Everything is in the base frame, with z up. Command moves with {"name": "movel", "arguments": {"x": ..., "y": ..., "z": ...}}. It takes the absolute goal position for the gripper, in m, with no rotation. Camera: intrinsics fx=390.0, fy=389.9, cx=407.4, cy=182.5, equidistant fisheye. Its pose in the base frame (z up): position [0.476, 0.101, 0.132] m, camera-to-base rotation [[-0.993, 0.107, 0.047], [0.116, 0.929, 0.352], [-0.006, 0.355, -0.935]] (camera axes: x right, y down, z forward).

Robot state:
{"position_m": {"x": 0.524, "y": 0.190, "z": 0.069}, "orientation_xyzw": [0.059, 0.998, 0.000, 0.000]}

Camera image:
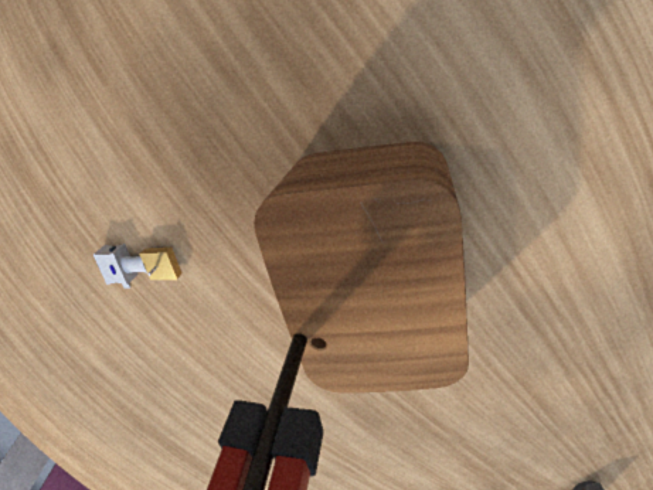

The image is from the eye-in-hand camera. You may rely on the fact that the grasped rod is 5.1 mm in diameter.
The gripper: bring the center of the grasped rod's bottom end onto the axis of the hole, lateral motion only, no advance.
{"name": "movel", "arguments": {"x": 0.518, "y": 0.193, "z": 0.069}}
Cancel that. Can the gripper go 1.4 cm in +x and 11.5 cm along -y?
{"name": "movel", "arguments": {"x": 0.538, "y": 0.075, "z": 0.069}}
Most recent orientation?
[0.059, 0.998, 0.000, 0.000]
